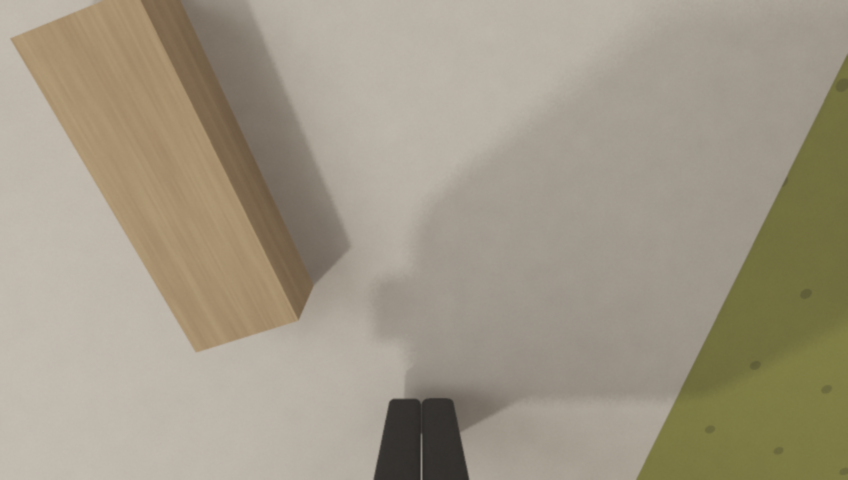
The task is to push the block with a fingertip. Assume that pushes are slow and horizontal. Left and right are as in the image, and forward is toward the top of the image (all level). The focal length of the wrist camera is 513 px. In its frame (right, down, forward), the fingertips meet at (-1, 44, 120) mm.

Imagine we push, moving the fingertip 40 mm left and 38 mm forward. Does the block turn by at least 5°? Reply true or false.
true

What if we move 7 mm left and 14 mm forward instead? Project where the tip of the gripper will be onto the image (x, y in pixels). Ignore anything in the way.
(389, 379)

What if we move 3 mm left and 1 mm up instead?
(407, 429)

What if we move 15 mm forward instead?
(421, 375)
